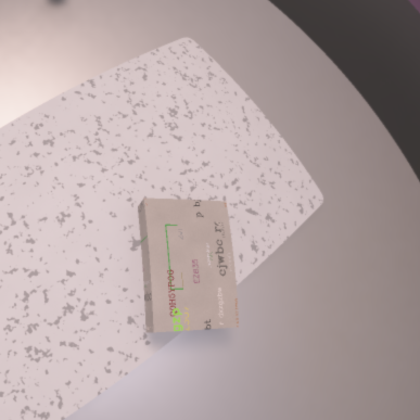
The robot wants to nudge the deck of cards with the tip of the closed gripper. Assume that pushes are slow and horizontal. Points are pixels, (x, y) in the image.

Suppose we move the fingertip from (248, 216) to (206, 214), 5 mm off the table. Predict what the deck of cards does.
It slides, and turns counterclockwise by about 15° (seen from above).
